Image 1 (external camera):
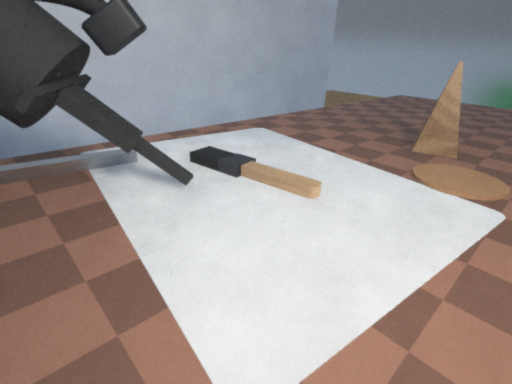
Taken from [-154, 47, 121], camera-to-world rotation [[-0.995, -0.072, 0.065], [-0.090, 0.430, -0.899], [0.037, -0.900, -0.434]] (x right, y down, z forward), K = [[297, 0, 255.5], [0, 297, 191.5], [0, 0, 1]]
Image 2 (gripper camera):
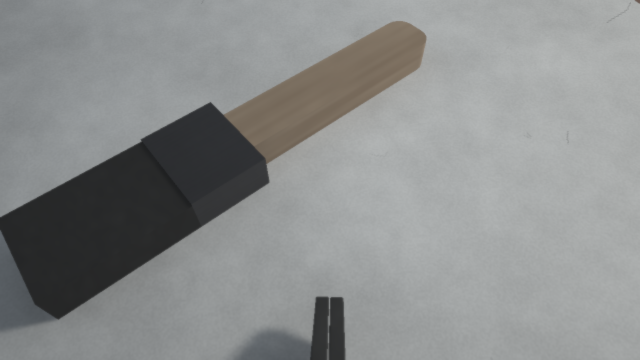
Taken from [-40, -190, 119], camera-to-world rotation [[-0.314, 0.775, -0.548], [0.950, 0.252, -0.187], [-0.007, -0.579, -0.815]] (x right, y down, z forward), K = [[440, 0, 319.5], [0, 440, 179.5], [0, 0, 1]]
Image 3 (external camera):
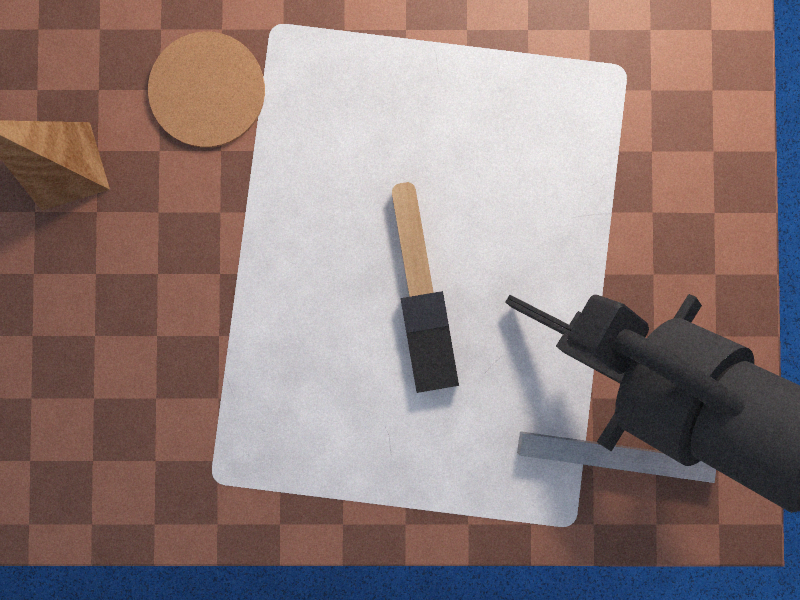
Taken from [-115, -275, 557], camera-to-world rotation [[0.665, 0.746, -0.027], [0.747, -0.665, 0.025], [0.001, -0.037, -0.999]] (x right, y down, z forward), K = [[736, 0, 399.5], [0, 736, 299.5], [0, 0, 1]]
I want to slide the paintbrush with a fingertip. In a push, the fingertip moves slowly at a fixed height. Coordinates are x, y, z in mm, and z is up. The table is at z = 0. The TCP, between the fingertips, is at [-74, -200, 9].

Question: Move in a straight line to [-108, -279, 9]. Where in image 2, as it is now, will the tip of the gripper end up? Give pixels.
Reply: [131, 144]

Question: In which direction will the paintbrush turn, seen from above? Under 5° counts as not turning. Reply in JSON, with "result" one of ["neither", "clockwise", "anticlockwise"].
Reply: {"result": "clockwise"}
